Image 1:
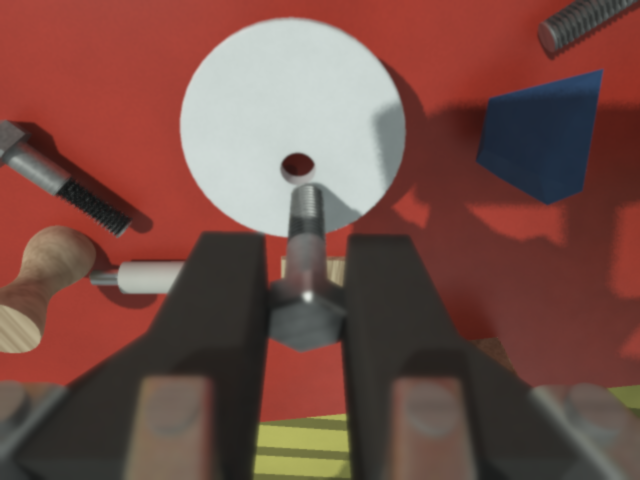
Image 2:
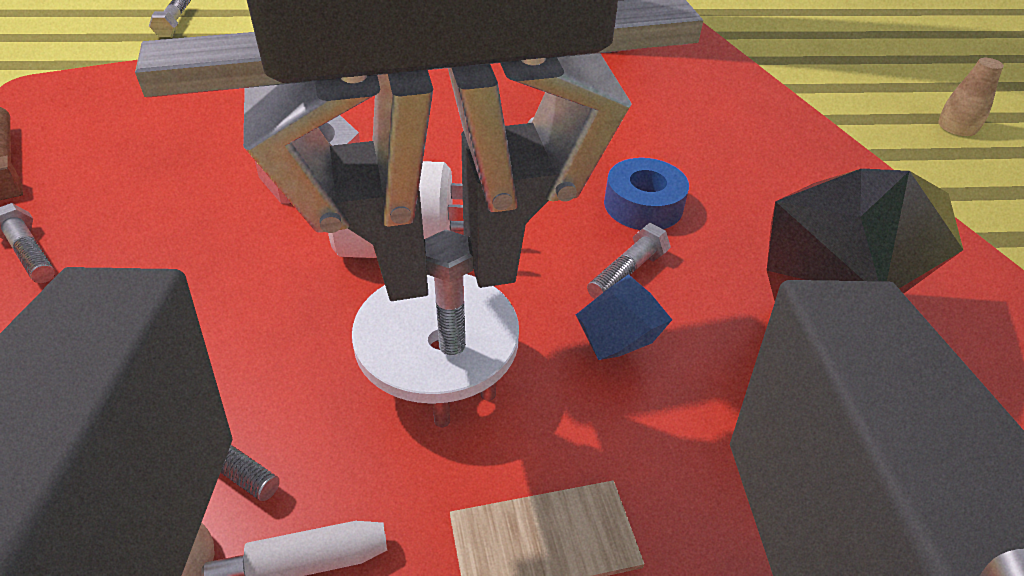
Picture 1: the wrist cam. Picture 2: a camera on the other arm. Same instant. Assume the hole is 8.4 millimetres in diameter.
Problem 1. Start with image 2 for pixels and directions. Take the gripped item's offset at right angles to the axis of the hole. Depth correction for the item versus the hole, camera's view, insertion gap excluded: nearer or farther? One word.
farther
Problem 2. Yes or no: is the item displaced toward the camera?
Yes
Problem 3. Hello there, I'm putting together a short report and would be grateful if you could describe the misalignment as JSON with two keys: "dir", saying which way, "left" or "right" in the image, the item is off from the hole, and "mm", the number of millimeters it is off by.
{"dir": "right", "mm": 3}
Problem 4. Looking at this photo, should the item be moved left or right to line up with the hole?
It should be moved left.
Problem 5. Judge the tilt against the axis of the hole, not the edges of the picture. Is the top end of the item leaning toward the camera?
Yes
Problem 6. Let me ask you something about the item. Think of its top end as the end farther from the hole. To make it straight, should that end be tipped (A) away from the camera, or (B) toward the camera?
A
